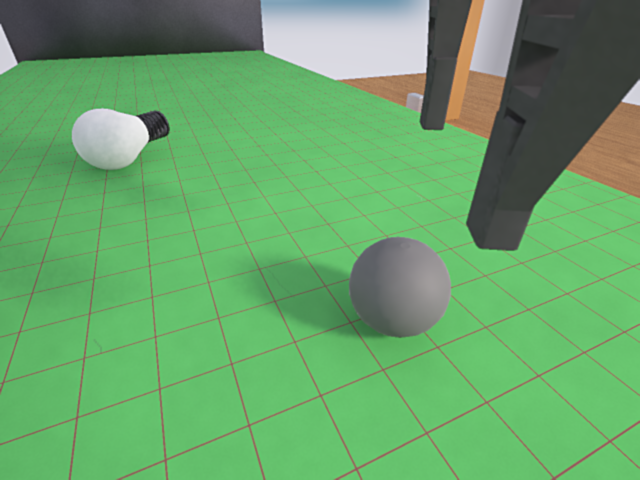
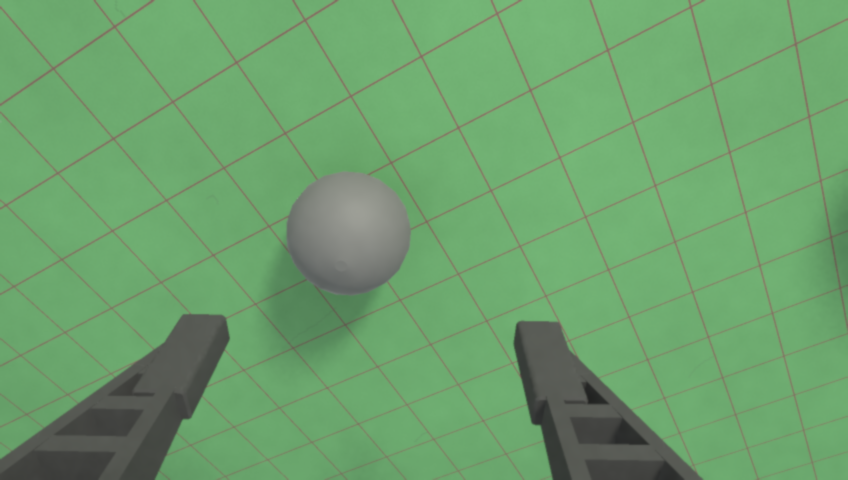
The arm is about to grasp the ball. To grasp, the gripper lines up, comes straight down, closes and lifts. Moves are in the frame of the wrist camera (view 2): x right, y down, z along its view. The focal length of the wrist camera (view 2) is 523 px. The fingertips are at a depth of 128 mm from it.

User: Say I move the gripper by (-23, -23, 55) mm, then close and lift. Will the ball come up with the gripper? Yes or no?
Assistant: Yes
